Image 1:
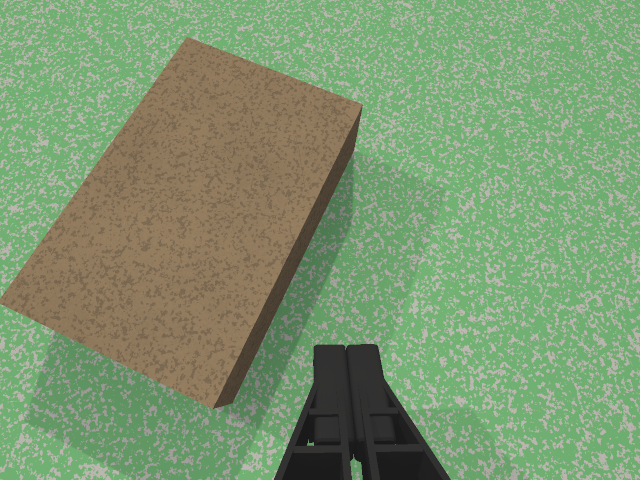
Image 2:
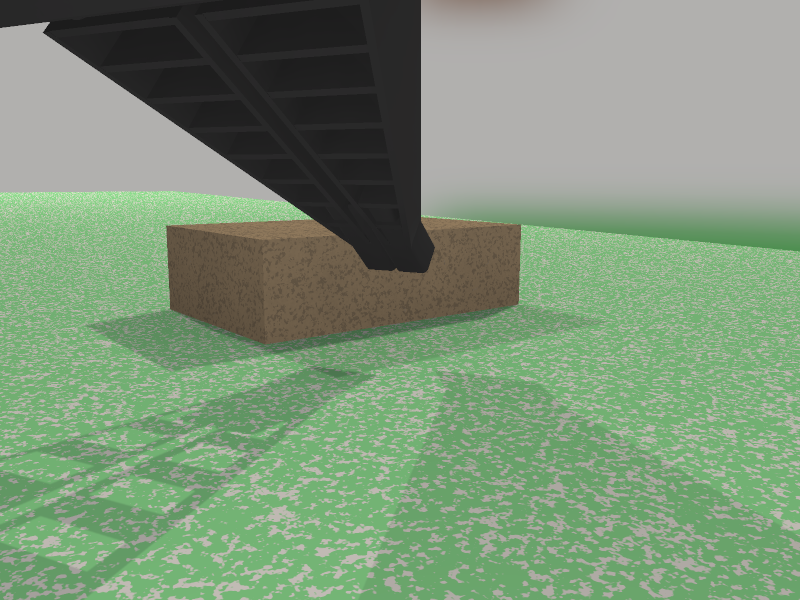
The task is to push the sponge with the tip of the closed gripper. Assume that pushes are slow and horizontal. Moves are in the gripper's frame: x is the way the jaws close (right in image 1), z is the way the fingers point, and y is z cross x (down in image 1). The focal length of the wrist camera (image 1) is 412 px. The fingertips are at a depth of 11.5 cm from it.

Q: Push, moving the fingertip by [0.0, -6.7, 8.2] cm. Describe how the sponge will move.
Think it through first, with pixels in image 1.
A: The push goes from [345, 354] to [336, 50].
In image 1, it goes mostly up.
The center of mass is at [208, 212]. Projected to the push's height, it's at [201, 199].
The push's line passes right of the center of mass.
Pushing up, right of the center of mass, turns it counterclockwise.
Answer: It slides, and turns counterclockwise by about 15° (seen from above).
